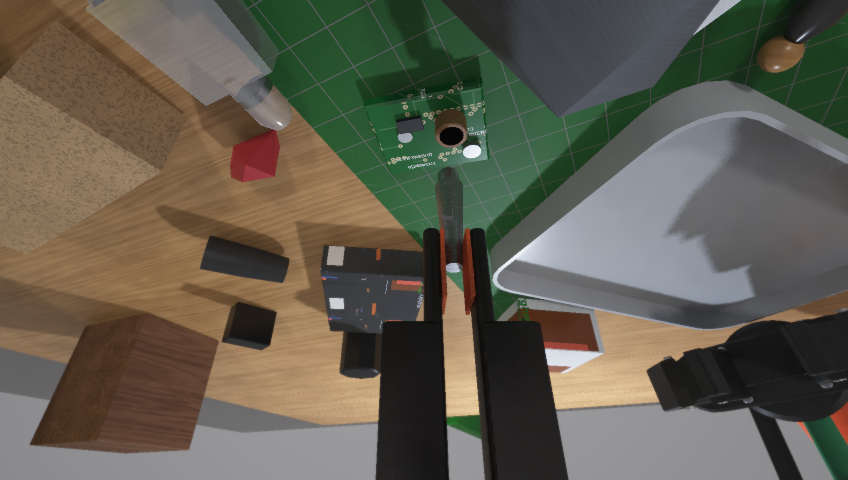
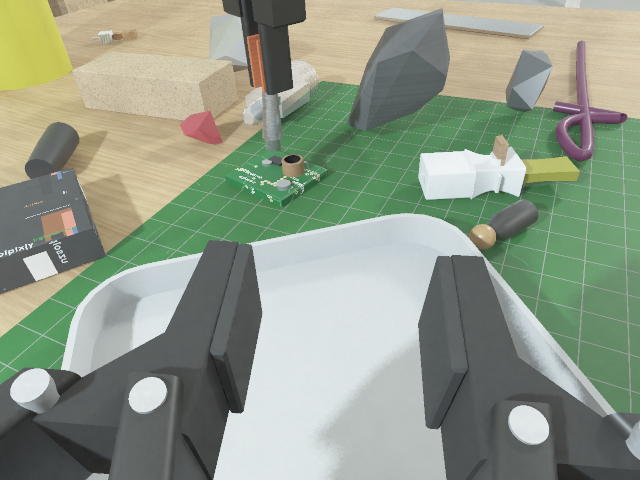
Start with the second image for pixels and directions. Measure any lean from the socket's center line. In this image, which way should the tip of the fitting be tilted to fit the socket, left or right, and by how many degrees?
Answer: Right, 3 degrees
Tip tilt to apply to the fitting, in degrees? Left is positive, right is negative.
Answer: -3°
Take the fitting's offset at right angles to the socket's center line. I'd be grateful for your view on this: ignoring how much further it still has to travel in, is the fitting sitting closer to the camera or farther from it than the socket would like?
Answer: closer
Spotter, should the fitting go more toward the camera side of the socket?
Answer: No
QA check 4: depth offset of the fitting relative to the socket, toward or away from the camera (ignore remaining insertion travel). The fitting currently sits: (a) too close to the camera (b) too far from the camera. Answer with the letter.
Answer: a
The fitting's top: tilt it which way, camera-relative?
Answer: Toward the camera.
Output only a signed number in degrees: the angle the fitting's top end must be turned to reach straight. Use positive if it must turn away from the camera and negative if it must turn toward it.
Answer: -2
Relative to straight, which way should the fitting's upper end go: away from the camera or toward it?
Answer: Its upper end should go toward the camera.
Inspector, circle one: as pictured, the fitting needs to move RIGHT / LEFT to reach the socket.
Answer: Right
